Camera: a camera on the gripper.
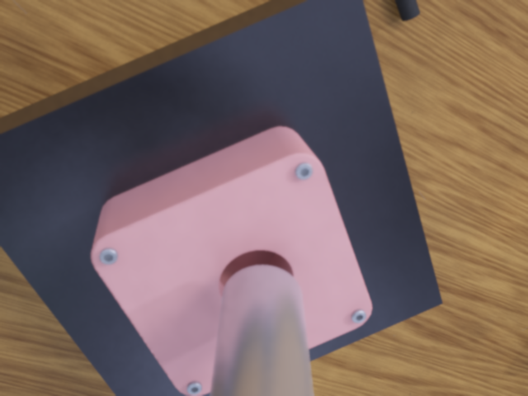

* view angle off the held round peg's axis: 37 degrees
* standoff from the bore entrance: 9 mm

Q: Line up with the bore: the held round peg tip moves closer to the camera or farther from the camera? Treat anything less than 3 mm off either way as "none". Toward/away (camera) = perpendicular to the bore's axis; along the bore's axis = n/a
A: none
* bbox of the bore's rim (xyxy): [218, 250, 293, 313]
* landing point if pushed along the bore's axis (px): (256, 280)
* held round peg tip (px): (262, 298)
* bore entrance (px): (256, 282)
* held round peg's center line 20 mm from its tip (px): (262, 348)
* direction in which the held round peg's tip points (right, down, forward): [0.00, -0.43, 0.90]

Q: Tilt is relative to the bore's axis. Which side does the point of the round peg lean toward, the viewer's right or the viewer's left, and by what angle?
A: The viewer's right, 10°

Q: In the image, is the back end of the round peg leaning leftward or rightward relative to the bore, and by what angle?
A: Leftward, 10°
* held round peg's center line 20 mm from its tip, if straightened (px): (277, 347)
